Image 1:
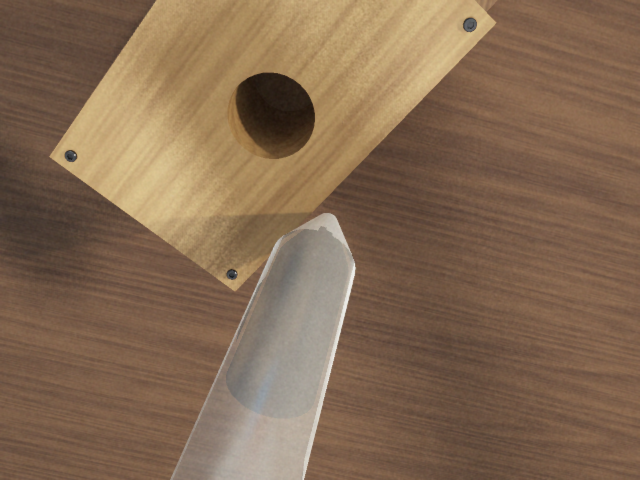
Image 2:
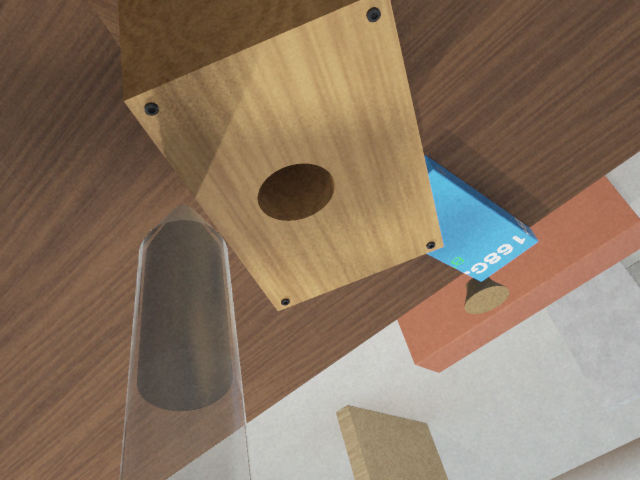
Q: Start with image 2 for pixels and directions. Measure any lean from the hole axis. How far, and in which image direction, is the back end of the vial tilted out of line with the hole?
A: 2° to the left

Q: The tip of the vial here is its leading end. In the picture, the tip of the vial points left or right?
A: right

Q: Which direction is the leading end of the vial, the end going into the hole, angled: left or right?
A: right

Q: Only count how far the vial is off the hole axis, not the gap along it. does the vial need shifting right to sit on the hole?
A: yes

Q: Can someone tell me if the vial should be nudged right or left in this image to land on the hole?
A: It should be nudged right.

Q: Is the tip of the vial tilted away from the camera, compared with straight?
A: Yes

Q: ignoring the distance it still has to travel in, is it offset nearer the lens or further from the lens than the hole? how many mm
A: nearer the lens, 5.0 mm

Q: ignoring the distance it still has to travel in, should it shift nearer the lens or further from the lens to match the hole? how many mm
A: further from the lens, 5.0 mm
